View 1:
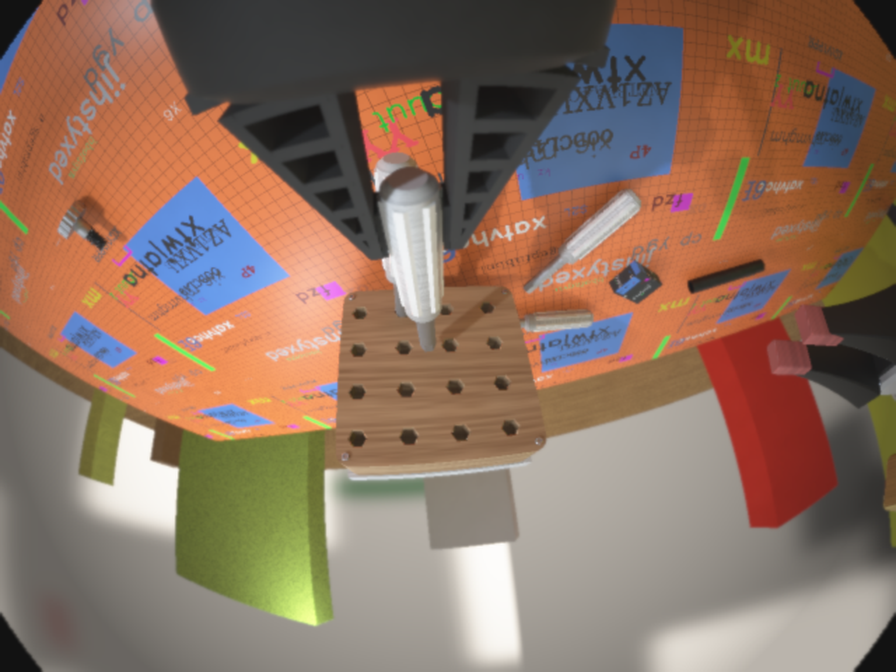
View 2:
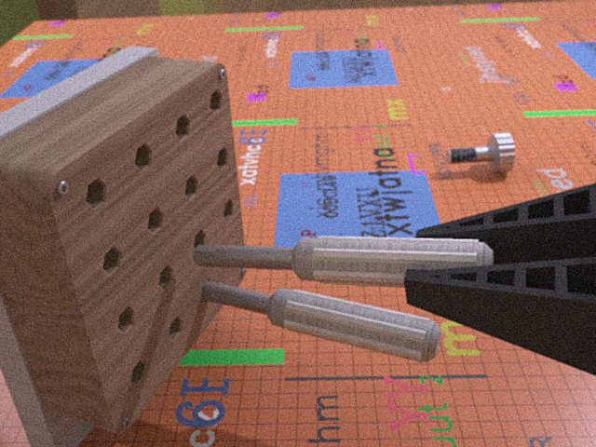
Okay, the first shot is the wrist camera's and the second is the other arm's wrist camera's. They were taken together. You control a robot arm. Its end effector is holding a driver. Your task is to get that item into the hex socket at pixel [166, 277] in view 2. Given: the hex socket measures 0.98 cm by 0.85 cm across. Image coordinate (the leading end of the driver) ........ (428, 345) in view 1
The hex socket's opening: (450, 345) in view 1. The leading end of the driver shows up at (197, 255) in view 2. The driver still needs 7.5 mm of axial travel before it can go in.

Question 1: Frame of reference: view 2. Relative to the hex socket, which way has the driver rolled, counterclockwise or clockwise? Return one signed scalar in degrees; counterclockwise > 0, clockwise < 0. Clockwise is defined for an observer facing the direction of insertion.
3

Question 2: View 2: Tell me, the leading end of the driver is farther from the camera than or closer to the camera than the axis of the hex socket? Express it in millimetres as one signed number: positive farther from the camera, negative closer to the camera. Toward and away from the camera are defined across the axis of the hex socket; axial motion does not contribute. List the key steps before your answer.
View 2: leading end at (197, 255), hex socket at (166, 277)
View 1: leading end at (428, 345), hex socket at (450, 345)
Let g be the gap along the axis, d the offset away from view 2's camera, and s the offset downward in view 2
s ≈ -11.9 mm
In view 2 it looks 10.4 mm out along the axis: 0.87 g + 0.5 d + 0.01 s = 10.4
In view 1 it looks -12.5 mm across the axis (right is positive): -0.89 d + 0.45 s = -12.5
Solving: g = 7.5 mm, d = 8.0 mm
So: 8.0

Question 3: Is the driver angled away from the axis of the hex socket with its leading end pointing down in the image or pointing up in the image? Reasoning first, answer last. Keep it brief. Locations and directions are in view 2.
Leading end at (197, 255)
50 mm back along its center line: (310, 259)
If it were straight, that would be at (308, 278)
The difference has a component of 19.1 px up in the image
At about 2.54 px/mm, that's 19.1 / 2.54 = 7.5 mm
Its rear end leans asin(7.5 / 50) = 9° that way, so its leading end points down in the image
So: down

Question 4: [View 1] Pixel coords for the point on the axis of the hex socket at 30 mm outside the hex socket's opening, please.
(454, 316)

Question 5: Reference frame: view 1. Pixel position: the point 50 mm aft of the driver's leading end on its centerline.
(422, 302)

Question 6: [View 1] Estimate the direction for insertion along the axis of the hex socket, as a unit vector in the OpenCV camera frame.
[-0.07, 0.53, 0.85]

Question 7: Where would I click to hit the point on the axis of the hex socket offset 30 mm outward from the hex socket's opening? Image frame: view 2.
(231, 292)

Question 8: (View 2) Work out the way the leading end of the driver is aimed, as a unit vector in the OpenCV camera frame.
[-0.94, -0.02, 0.34]

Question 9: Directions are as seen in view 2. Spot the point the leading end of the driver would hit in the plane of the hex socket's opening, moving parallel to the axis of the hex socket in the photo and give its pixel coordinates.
(182, 252)

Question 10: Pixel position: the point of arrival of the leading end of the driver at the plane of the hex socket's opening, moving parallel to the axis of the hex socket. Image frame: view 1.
(428, 351)

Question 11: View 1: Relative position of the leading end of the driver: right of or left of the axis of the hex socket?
left
